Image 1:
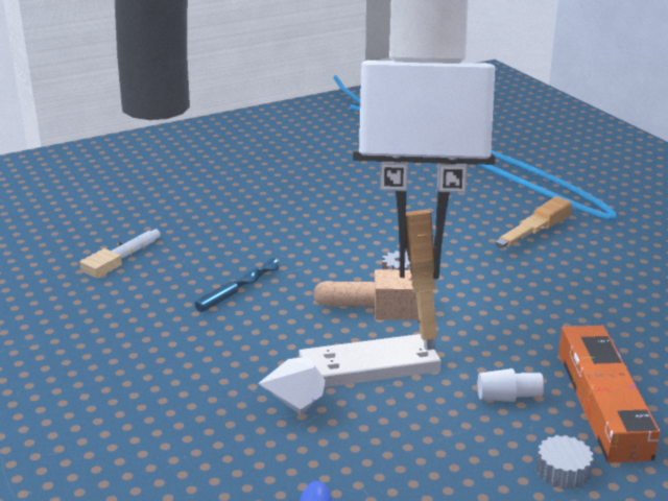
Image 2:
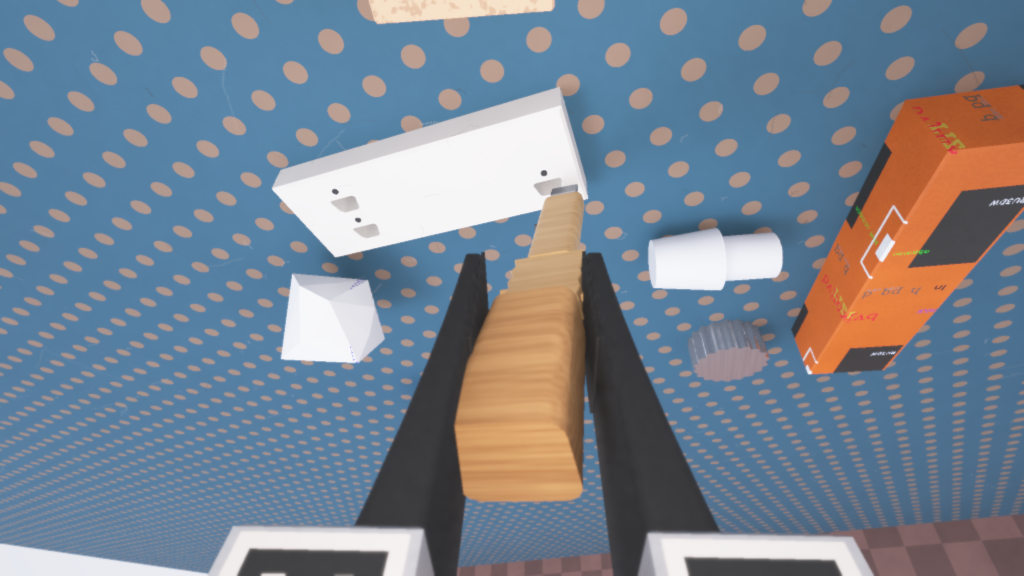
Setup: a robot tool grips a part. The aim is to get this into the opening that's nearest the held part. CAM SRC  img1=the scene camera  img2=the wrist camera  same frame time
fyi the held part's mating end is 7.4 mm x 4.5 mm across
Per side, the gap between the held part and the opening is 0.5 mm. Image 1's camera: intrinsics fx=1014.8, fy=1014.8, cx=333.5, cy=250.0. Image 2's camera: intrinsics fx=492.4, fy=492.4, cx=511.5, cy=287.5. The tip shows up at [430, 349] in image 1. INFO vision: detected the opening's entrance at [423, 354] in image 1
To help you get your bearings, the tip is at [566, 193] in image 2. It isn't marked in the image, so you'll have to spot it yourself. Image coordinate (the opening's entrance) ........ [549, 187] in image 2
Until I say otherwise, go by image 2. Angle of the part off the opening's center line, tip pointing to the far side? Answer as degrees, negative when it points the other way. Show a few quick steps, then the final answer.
If it were straight, the part would be seen about 42° from end-on
It's seen about 23° from end-on
Its tail end leans 42 - 23 = 19° to the near side, so its tip points to the far side
Answer: 19
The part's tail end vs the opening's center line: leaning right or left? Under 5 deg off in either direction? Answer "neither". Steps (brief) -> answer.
Tip at [566, 193]
50 mm back along its center line: [545, 292]
If it were straight, that would be at [576, 348]
The difference has a component of 28.1 px left
At about 4.88 px/mm, that's 28.1 / 4.88 = 5.8 mm
Its tail end leans asin(5.8 / 50) = 7° that way, so its tip points right
Answer: Left
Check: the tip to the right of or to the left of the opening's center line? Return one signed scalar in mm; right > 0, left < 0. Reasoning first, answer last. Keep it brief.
Tip at [566, 193], opening at [549, 187]
Gap along the axis ≈ 3.7 mm
Pushed straight in, it lands at [565, 184]
Its miss has a component of 16.5 px right
Scale that way ≈ 3.54 px/mm
Offset = 16.5 / 3.54 = 4.7 mm
Answer: 4.7
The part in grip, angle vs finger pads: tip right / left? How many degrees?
8 deg right
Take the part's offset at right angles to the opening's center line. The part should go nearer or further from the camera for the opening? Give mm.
Further, 0.8 mm.
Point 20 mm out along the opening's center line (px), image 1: [424, 328]
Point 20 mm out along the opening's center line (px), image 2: [551, 239]
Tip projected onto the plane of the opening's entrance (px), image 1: [430, 353]
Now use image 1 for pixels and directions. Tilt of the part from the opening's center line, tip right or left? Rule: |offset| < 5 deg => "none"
Right
